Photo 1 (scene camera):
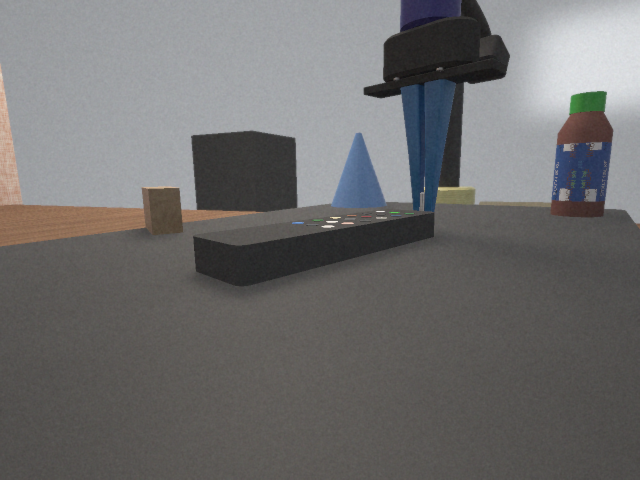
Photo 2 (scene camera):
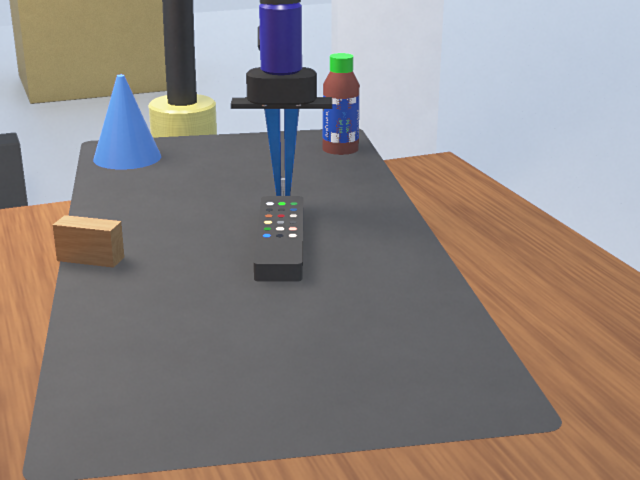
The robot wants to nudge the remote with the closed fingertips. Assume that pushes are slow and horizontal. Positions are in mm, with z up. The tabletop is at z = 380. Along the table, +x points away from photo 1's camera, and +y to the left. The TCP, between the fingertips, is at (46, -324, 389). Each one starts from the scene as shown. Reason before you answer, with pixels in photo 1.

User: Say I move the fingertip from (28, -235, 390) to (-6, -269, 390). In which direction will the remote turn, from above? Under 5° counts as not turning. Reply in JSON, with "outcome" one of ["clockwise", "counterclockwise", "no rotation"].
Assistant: Center of mass: (336, 235)
Path: (308, 222) to (360, 228)
Looking along the push, its line passes 23 mm left of the center of mass.
Pushing on the left turns it clockwise.
Answer: {"outcome": "clockwise"}

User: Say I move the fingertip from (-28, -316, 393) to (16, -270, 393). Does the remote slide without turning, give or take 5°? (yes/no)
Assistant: Center of mass: (336, 235)
Path: (444, 227) to (357, 219)
Looking along the push, its line passes 40 mm right of the center of mass.
Pushing on the right turns it counterclockwise.
Answer: no

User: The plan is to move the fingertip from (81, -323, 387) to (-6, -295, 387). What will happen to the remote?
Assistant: Center of mass: (336, 235)
Path: (411, 216) to (399, 232)
Looking along the push, its line passes 34 mm left of the center of mass.
Pushing on the left turns it clockwise.
Answer: It slides, and turns clockwise by about 10° (seen from above).

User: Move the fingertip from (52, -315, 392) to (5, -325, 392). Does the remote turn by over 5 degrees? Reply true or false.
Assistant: Center of mass: (336, 235)
Path: (409, 214) to (442, 221)
Looking along the push, its line passes 76 mm left of the center of mass.
Pushing on the left turns it clockwise.
Answer: true
